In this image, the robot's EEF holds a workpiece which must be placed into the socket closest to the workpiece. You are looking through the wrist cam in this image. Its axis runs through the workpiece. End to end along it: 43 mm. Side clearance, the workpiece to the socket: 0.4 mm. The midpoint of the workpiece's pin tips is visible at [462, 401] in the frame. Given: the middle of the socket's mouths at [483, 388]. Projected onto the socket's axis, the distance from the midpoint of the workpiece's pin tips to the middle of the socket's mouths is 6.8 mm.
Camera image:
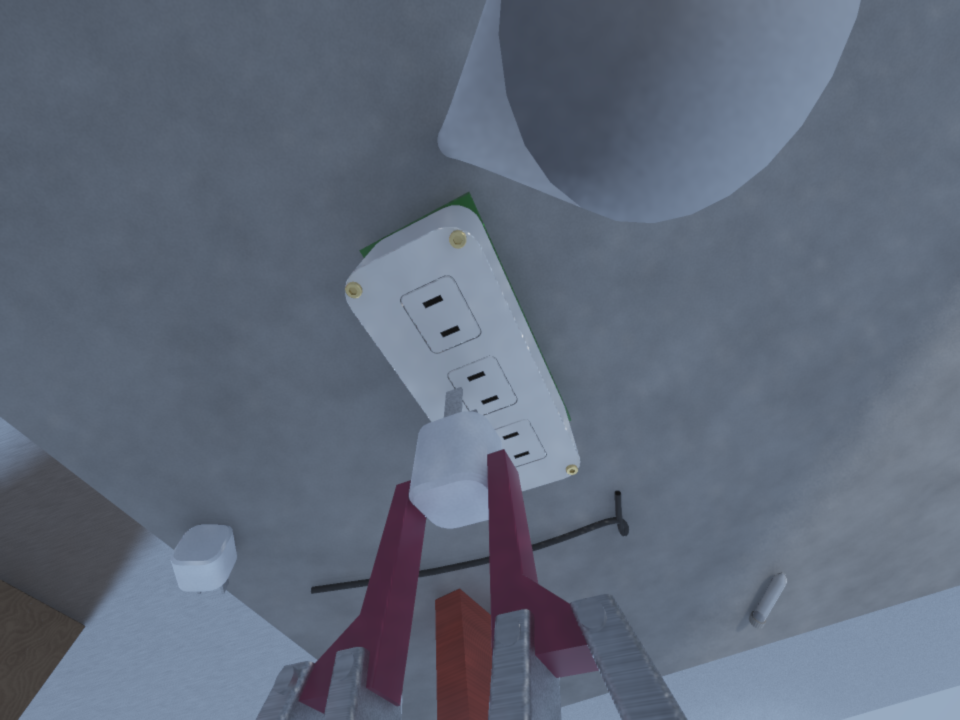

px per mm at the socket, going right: 2.5
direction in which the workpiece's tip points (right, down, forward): [-0.01, -0.61, 0.79]
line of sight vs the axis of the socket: 36°
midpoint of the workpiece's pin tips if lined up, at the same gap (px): [483, 399]
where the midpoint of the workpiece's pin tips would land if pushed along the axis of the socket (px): [463, 390]
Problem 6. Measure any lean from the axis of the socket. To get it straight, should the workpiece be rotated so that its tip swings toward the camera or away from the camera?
Away from the camera
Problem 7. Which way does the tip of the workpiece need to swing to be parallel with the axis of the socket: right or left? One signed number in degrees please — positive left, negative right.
-1
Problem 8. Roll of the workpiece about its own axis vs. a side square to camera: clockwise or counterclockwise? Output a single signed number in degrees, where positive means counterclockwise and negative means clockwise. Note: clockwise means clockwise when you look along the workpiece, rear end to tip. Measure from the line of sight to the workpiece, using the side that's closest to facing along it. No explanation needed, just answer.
29
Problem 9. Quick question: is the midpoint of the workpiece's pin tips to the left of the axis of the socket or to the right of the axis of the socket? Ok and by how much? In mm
8 mm left
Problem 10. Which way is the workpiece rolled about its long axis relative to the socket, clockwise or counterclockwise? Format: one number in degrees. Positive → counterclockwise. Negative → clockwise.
0
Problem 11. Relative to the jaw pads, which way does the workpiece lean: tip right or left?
right
